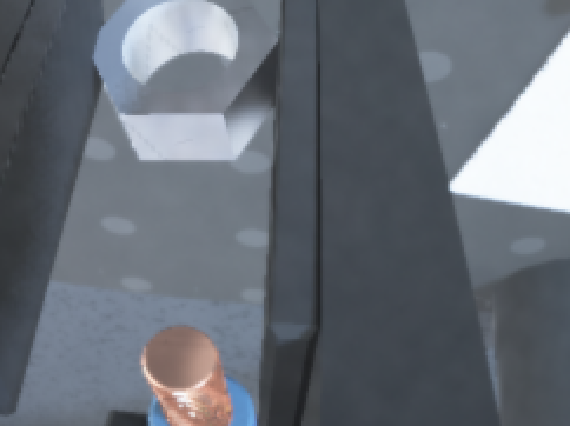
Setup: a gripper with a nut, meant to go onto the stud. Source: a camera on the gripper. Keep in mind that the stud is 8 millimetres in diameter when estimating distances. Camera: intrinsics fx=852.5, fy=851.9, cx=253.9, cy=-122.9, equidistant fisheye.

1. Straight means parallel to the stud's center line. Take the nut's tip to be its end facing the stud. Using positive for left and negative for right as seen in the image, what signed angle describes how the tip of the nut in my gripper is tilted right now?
-4.4°
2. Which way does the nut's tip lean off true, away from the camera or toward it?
Away
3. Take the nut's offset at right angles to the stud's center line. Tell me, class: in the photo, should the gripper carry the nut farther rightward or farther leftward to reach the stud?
It should carry it farther leftward.
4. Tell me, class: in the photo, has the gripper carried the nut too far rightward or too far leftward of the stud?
It has carried it too far rightward.
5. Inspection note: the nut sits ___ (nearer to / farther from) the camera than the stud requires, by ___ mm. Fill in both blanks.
Farther from, 9.2 mm
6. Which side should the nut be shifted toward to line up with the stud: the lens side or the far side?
the lens side
